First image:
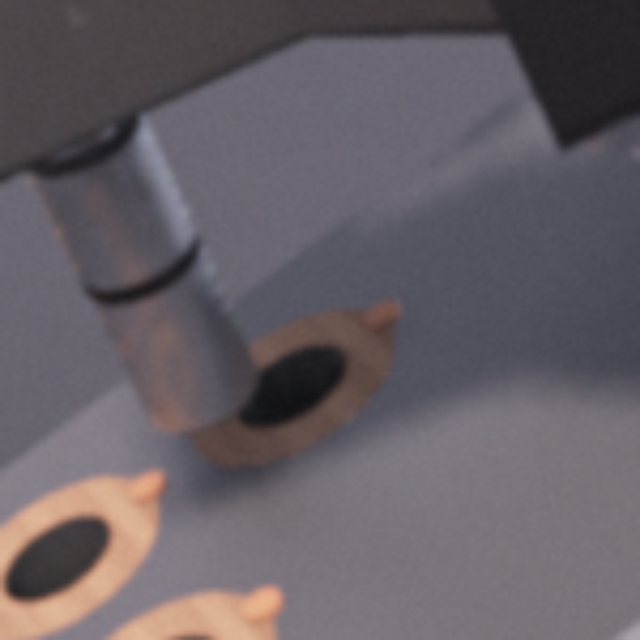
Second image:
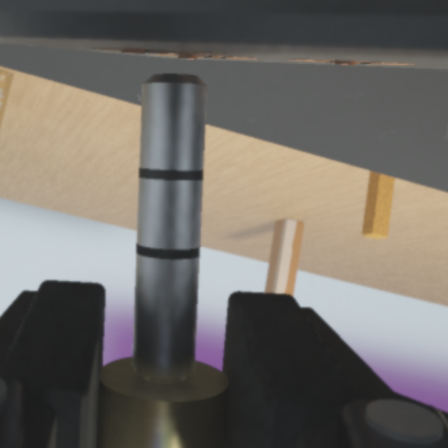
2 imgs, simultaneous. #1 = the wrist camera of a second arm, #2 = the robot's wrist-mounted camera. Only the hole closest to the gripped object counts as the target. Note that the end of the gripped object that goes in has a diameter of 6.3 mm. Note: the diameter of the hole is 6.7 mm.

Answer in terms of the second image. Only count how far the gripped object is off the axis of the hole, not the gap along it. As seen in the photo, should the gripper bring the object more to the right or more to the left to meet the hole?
It should bring it more to the left.
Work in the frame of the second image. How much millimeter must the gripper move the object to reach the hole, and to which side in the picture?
1.7 mm to the left
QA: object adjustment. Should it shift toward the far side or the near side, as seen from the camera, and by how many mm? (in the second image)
Near side, 4.0 mm
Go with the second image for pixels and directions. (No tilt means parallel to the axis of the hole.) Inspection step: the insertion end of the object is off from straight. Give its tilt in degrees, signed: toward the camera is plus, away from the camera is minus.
-6°
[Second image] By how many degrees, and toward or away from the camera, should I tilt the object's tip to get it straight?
6 degrees, toward the camera.
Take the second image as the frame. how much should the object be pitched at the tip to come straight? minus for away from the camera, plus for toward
+6°
